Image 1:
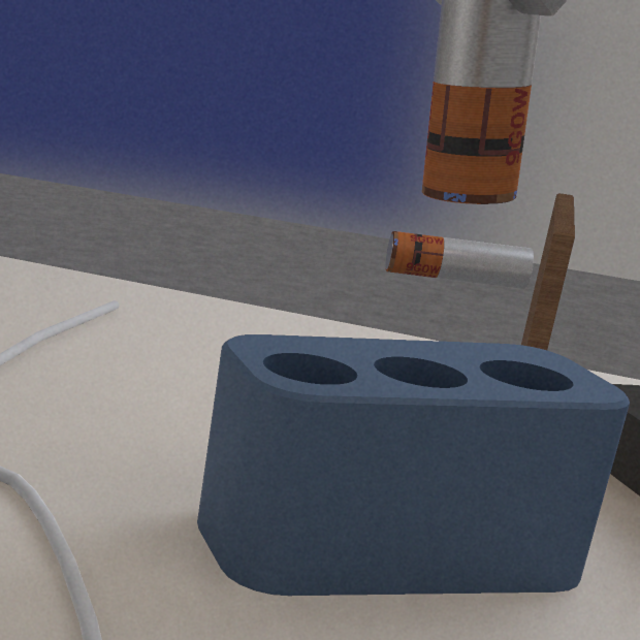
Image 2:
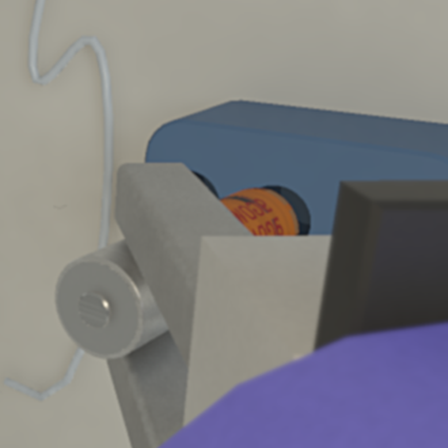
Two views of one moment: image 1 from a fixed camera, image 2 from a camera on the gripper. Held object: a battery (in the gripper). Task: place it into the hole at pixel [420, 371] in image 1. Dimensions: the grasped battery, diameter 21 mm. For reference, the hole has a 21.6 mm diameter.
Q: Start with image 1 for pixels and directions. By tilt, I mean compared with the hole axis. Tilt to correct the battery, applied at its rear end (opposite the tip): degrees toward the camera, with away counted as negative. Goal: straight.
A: -3°
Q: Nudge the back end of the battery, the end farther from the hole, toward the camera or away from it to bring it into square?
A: Away from it
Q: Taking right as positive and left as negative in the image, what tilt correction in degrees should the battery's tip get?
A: -5°
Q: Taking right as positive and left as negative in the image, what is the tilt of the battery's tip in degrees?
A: 5°
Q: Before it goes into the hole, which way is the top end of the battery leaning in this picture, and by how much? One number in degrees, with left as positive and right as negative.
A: 5°
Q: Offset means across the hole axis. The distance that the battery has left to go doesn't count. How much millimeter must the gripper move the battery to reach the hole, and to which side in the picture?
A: 2.5 mm to the left
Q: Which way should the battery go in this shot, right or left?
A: It should go left.
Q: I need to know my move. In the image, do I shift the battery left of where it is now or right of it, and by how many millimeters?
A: Left of it, 2.5 mm
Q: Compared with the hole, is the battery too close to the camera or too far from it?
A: Too far
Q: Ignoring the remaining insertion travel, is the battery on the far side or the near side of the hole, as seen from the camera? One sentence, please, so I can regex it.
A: It is on the far side.
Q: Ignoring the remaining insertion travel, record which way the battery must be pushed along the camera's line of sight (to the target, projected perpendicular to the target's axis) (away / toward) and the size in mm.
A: Toward, 12.3 mm
